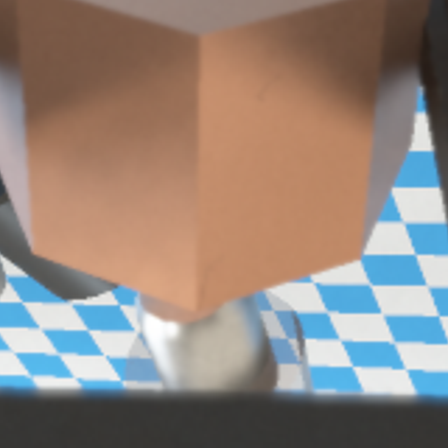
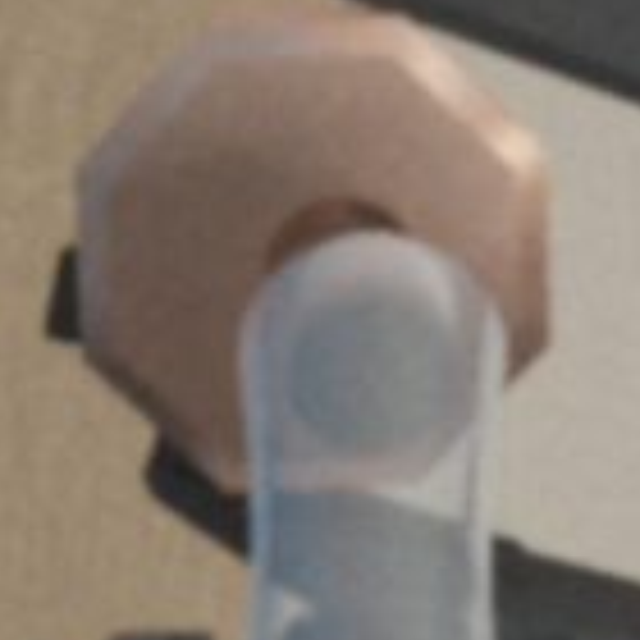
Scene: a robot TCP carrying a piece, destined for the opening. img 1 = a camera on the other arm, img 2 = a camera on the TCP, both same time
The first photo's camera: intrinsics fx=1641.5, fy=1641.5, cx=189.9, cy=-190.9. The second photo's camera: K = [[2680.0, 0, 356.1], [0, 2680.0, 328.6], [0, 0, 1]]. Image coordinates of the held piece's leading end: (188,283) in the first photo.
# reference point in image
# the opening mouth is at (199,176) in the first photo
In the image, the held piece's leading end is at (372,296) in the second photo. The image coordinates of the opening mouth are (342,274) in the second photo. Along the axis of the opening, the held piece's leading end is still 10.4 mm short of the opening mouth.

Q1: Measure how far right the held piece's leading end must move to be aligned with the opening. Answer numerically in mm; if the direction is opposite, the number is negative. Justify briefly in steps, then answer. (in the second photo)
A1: Tip at (372,296), opening at (342,274)
Gap along the axis ≈ 10.4 mm
Pushed straight in, it lands at (368,271)
Its miss has a component of 26.2 px right
Scale that way ≈ 15.66 px/mm
Offset = 26.2 / 15.66 = 1.7 mm
=> -1.7

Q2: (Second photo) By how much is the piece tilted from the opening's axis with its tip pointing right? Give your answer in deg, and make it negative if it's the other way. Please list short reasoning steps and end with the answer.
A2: Tip at (372,296)
30 mm back along its center line: (370,544)
If it were straight, that would be at (389,389)
The difference has a component of 17.8 px left
At about 20.23 px/mm, that's 17.8 / 20.23 = 0.9 mm
Its tail end leans asin(0.9 / 30) = 2° that way, so its tip points right
=> 2

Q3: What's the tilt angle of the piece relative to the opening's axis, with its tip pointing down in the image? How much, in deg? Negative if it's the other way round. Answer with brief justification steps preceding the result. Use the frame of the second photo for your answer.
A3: Tip at (372,296)
30 mm back along its center line: (370,544)
If it were straight, that would be at (389,389)
The difference has a component of 159.7 px down in the image
At about 19.79 px/mm, that's 159.7 / 19.79 = 8.1 mm
Its tail end leans asin(8.1 / 30) = 16° that way, so its tip points up in the image
=> -16
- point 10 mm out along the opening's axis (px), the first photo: (197,265)
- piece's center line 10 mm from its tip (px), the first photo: (218,369)
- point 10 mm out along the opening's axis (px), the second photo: (344,298)
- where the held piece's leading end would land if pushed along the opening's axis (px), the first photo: (189,191)

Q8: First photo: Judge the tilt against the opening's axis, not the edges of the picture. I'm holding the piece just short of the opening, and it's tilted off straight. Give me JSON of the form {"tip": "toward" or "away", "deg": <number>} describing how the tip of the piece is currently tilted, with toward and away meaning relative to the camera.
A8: {"tip": "away", "deg": 4}

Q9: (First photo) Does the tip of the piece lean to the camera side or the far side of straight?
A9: It leans to the far side, by 4°.

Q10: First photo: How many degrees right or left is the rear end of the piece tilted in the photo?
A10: 15° right.
